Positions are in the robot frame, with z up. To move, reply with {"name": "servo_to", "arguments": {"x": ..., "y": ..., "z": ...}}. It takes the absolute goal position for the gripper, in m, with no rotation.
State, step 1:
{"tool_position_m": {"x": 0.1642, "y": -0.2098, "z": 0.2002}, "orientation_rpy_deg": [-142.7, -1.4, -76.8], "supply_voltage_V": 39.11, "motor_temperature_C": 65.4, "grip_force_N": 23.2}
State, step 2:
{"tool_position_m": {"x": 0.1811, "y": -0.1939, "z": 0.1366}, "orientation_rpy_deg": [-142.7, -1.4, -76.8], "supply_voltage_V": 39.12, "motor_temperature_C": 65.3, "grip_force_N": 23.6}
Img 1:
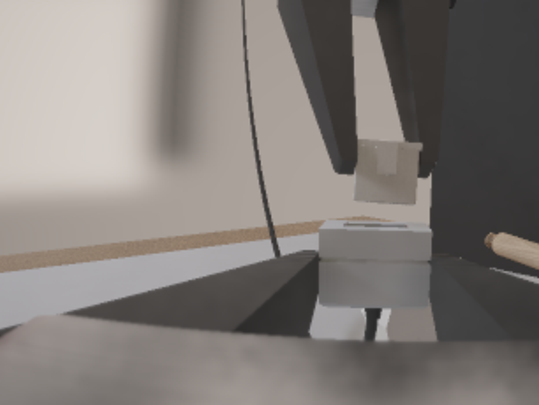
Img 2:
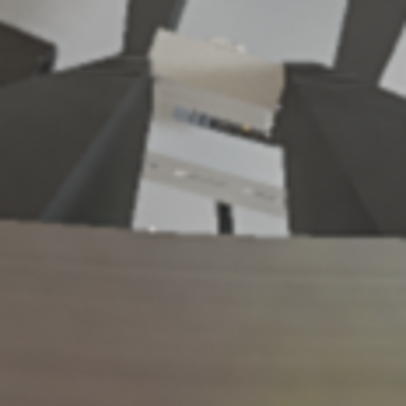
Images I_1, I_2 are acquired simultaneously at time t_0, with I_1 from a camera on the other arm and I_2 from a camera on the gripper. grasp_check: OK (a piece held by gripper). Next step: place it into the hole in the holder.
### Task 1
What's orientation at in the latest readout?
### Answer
[-142.7, -1.4, -76.8]
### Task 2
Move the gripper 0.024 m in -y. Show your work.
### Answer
Now at {"x": 0.1811, "y": -0.1939, "z": 0.1366}
Move by {"x": 0.0000, "y": -0.0240, "z": 0.0000}
x: 0.1811 + 0.0000 = 0.1811
y: -0.1939 - 0.0240 = -0.2179
z: 0.1366 + 0.0000 = 0.1366
Final answer: {"name": "servo_to", "arguments": {"x": 0.1811, "y": -0.2179, "z": 0.1366}}
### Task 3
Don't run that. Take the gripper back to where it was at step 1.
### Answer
{"name": "servo_to", "arguments": {"x": 0.1642, "y": -0.2098, "z": 0.2002}}
